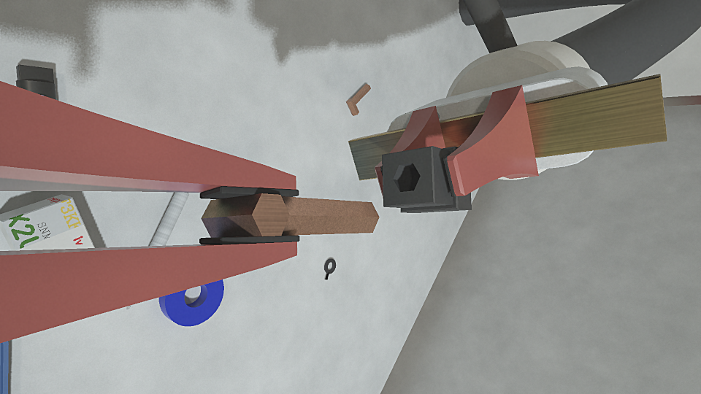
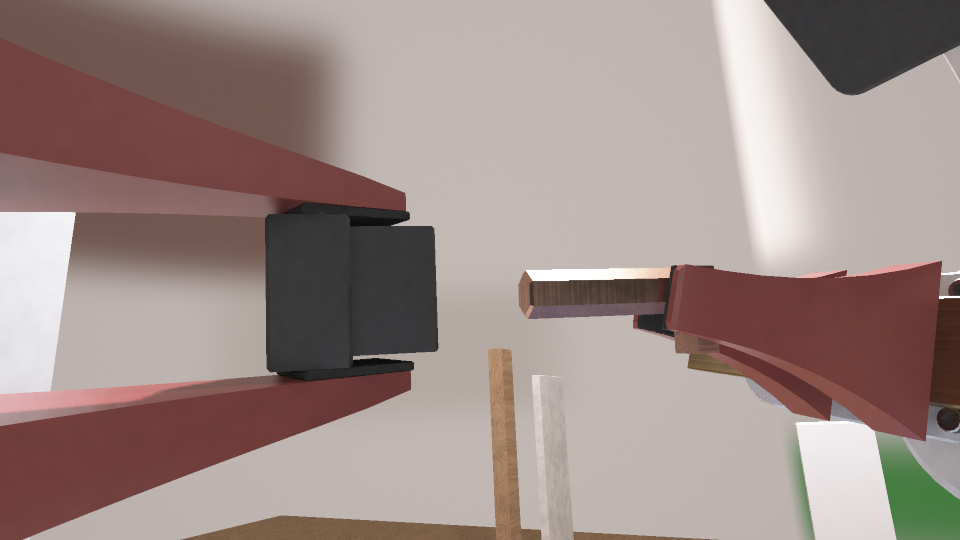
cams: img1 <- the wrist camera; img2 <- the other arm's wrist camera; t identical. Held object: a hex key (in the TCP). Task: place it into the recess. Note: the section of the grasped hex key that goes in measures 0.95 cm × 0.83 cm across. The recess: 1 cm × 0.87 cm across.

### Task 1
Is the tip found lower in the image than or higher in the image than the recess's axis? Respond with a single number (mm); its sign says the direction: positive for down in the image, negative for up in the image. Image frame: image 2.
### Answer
1.2

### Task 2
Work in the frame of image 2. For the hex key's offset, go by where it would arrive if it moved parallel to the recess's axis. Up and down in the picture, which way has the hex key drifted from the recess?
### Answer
Down

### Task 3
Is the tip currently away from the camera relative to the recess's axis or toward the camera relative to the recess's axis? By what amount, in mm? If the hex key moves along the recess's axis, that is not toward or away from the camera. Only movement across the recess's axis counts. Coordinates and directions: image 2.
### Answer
Away, 12.8 mm

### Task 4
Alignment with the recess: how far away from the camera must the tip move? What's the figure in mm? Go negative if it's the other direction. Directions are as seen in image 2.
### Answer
-12.8
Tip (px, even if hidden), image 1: (366, 217)
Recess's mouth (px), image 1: (406, 177)
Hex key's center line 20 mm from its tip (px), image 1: (315, 217)
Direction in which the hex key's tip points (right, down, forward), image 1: [0.64, 0.05, 0.77]
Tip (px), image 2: (523, 294)
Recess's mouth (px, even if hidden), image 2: (428, 290)
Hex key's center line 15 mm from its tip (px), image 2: (595, 292)
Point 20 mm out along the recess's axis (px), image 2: (543, 287)
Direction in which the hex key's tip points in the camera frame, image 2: [-0.97, 0.02, -0.23]
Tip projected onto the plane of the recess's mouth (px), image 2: (419, 297)
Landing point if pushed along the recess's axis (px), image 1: (406, 218)
